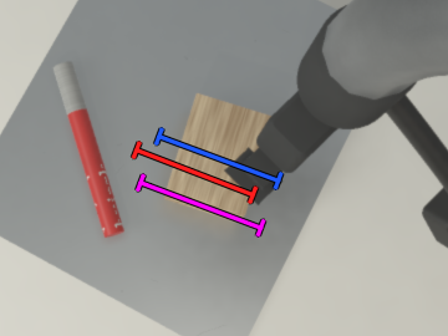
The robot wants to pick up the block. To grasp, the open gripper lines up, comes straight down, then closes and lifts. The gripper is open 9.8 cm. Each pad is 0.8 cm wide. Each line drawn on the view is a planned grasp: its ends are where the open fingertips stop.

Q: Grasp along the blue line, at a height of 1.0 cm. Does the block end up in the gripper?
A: Yes
